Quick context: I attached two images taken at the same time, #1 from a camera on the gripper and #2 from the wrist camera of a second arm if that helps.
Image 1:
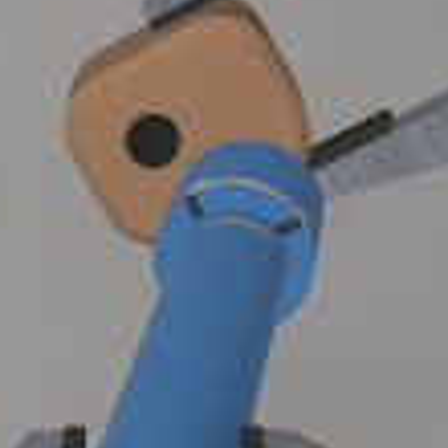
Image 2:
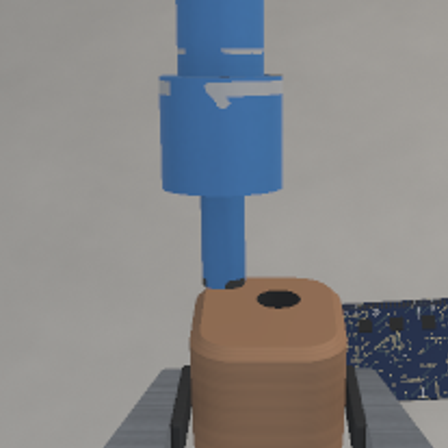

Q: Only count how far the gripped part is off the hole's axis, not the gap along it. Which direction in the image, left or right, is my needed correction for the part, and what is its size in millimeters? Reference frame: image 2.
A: Right, 7 mm

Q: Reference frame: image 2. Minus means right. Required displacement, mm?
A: -7 mm

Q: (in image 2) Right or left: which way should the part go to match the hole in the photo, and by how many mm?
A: Right, 7 mm

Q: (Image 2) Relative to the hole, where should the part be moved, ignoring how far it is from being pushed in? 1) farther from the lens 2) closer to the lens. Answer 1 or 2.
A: 1

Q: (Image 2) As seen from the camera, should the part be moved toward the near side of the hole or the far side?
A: far

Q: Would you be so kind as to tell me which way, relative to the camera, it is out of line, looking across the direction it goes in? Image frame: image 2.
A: Toward the camera

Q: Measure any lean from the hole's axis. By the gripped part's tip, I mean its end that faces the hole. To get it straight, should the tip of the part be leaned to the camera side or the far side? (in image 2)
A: Lean it 10° to the far side.

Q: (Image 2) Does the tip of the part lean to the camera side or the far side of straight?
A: It leans to the camera side, by 10°.
